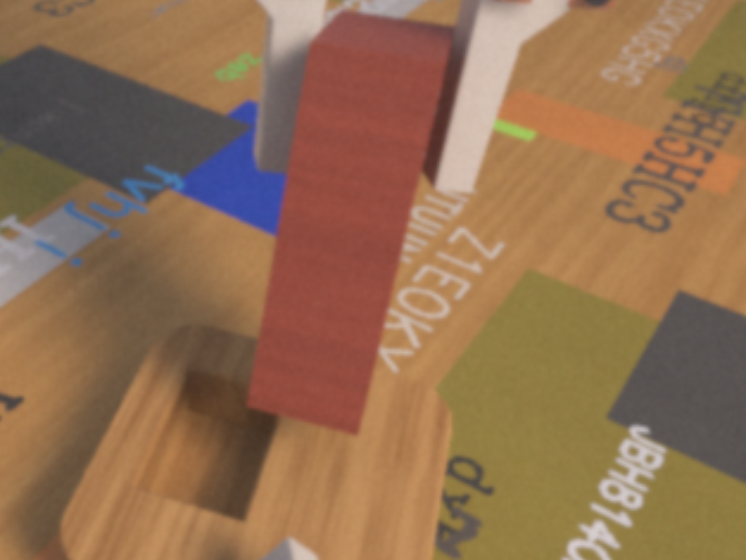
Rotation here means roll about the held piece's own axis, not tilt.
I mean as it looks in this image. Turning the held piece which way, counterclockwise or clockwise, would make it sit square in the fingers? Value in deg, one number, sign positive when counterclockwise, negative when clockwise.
17
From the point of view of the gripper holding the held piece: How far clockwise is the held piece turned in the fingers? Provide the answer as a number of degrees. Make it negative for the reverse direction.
17
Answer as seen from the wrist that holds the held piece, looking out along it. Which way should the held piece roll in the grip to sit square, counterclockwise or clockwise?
counterclockwise
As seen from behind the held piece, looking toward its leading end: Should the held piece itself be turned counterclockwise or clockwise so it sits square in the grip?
counterclockwise
